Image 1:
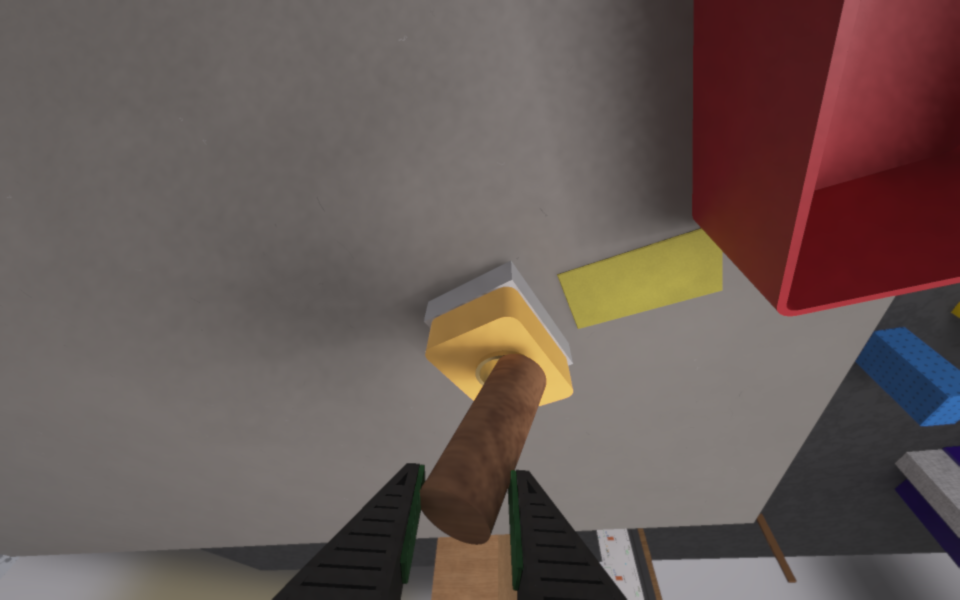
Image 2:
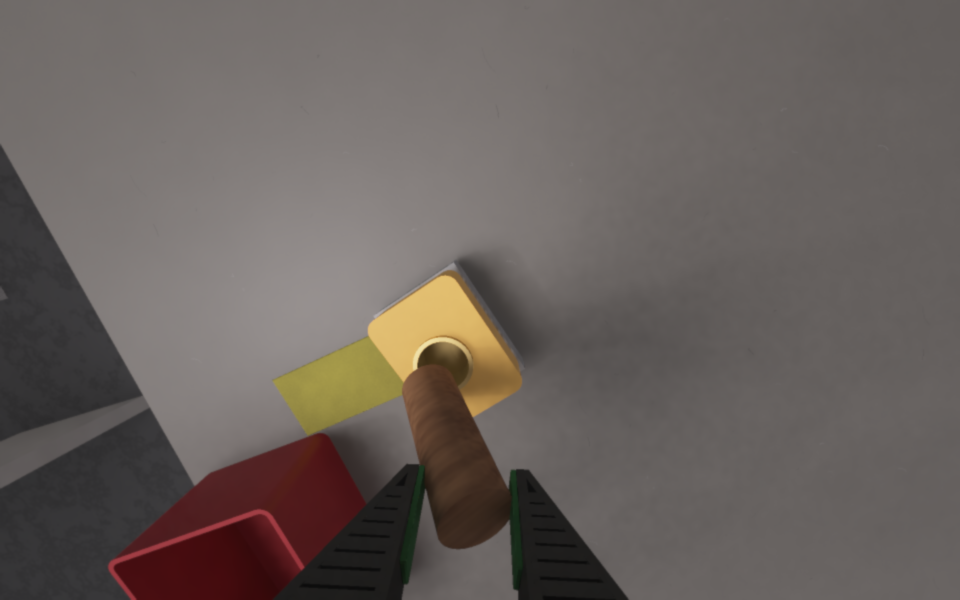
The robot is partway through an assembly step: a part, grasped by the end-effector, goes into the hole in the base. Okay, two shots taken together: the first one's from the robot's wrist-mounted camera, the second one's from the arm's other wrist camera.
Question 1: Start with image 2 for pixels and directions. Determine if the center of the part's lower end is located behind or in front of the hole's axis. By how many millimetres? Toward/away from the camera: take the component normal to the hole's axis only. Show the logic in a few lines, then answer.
Image 2: leading end at (428, 387), hole at (443, 366)
Image 1: leading end at (520, 376), hole at (505, 374)
Let g be the gap along the axis, d the offset away from image 2's camera, and s the offset to the right in image 2
s ≈ -3.6 mm
In image 2 it looks 11.3 mm out along the axis: 0.41 g + 0.91 d + 0.02 s = 11.3
In image 1 it looks 0.7 mm out along the axis: 0.8 g - 0.55 d - 0.23 s = 0.7
Solving: g = 6.4 mm, d = 9.6 mm
So: behind, 9.6 mm
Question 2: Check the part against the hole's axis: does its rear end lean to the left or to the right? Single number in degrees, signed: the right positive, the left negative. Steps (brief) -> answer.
Leading end at (428, 387)
50 mm back along its center line: (459, 470)
If it were straight, that would be at (404, 455)
The difference has a component of 57.7 px to the right
At about 2.88 px/mm, that's 57.7 / 2.88 = 20.0 mm
Its rear end leans asin(20.0 / 50) = 24° that way, so its leading end points to the left
So: 24
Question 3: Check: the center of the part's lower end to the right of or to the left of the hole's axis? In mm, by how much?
left, 3.6 mm
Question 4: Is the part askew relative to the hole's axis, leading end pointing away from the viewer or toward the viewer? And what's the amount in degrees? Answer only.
toward, 4°
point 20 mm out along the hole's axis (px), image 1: (505, 410)
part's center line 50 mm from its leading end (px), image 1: (476, 465)
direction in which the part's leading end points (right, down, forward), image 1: [0.40, -0.45, 0.80]
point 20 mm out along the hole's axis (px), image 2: (437, 384)
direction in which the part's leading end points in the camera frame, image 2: [-0.35, -0.37, 0.86]
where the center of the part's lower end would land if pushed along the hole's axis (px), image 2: (430, 381)
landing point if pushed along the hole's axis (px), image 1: (519, 365)
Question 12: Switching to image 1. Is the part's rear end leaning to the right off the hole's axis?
no
